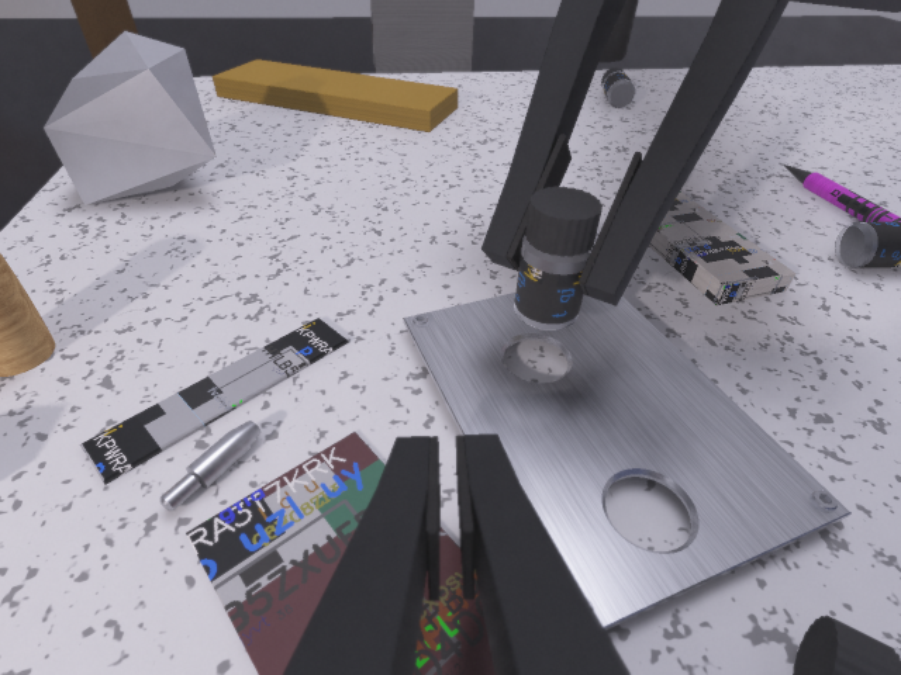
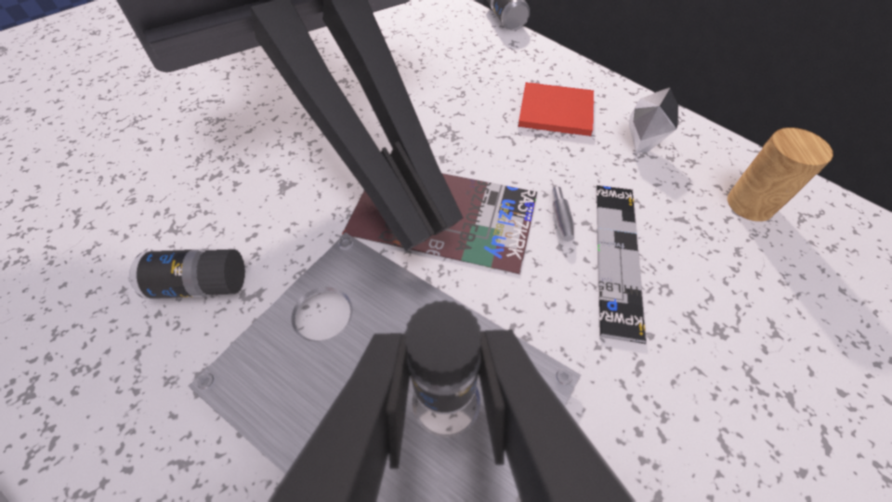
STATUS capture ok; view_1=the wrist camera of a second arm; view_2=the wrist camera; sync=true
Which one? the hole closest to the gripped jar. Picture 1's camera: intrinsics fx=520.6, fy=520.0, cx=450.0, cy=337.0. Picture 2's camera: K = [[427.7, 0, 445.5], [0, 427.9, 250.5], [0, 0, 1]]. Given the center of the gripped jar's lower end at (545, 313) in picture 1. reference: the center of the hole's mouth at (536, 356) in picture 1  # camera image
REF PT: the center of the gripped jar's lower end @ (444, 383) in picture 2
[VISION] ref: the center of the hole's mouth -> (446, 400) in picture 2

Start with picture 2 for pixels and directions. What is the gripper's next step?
It's lined up and straight, so push it straight in.
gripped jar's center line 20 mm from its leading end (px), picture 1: (554, 265)
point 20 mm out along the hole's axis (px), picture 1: (543, 315)
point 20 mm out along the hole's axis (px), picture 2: (446, 384)
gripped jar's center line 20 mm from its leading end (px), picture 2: (444, 363)
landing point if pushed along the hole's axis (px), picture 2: (445, 400)
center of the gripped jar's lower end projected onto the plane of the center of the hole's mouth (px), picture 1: (537, 357)
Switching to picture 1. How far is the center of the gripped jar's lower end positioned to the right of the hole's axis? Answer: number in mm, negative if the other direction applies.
0.4
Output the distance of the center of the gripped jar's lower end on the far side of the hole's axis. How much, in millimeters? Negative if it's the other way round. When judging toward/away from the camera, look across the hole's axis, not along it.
-0.2
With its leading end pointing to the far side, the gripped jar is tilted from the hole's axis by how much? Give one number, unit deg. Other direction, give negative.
0
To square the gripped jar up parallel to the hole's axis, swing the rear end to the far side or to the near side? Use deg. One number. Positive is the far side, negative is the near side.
0
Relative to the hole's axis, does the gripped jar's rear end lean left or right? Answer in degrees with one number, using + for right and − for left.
0
